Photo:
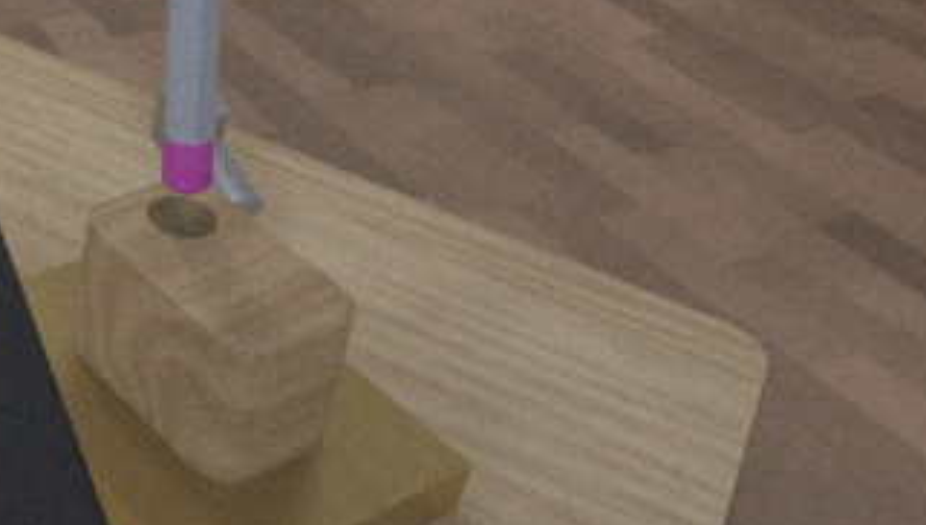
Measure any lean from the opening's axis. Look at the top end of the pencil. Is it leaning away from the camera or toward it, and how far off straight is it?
Away from the camera, 6 degrees
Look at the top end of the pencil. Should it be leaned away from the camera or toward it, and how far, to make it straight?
Toward the camera, 6 degrees
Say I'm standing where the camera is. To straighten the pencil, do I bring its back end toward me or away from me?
Toward
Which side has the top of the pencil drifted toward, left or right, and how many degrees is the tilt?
Left, 7°
